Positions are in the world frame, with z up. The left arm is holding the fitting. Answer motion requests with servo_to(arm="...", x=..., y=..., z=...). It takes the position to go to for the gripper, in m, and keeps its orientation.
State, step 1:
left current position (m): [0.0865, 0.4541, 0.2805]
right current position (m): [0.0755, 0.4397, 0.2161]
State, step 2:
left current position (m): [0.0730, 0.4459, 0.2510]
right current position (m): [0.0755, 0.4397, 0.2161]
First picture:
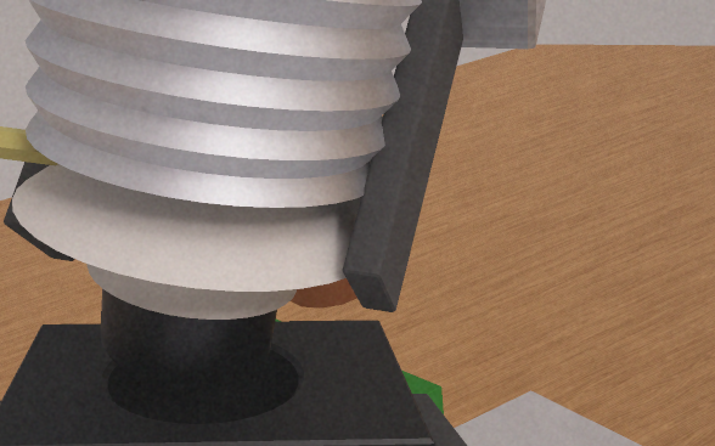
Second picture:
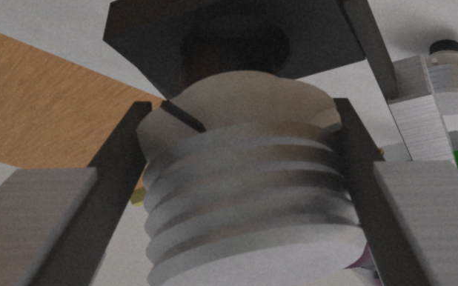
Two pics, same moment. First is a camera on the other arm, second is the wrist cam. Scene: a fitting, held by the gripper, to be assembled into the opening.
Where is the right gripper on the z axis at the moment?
0.2161 m
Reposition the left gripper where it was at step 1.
servo_to(arm="left", x=0.0865, y=0.4541, z=0.2805)
